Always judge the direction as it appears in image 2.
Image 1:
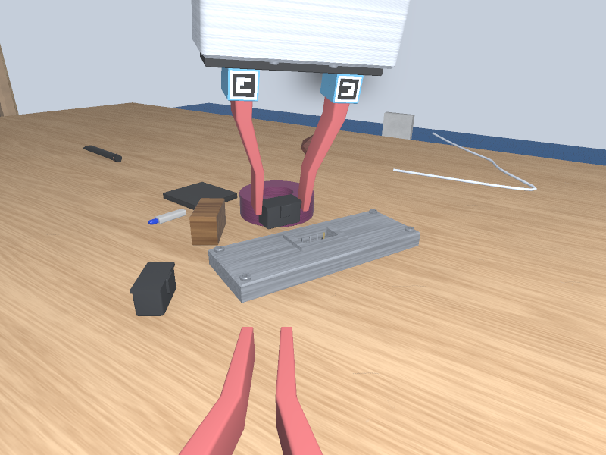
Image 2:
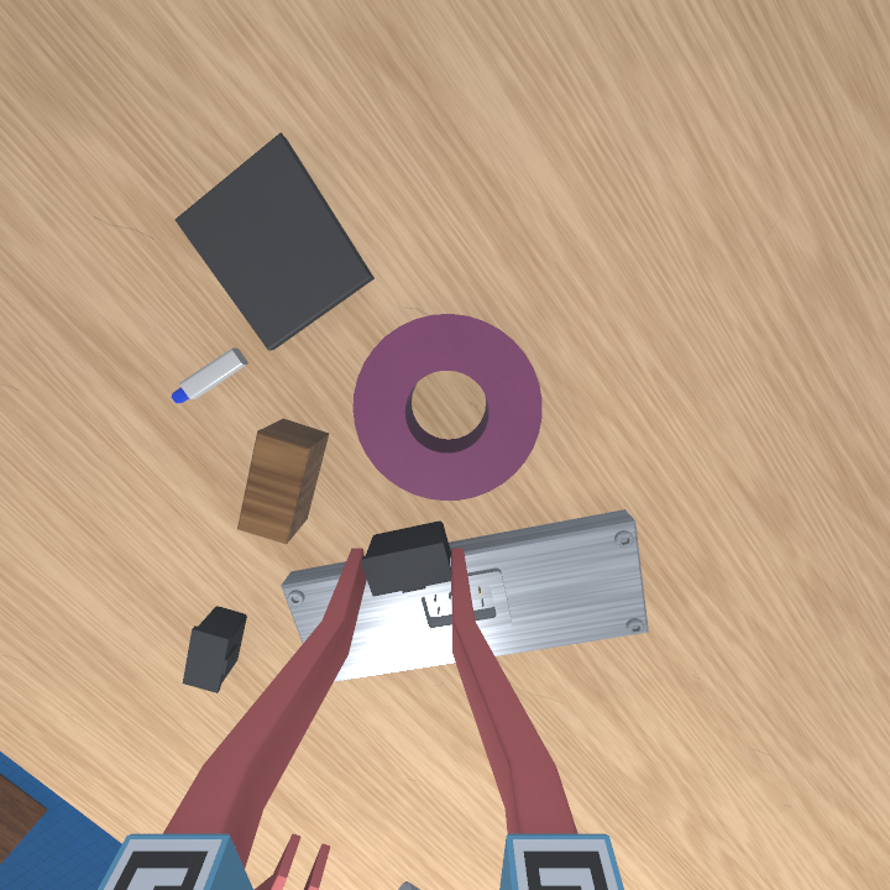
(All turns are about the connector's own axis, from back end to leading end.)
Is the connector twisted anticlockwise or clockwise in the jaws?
anticlockwise
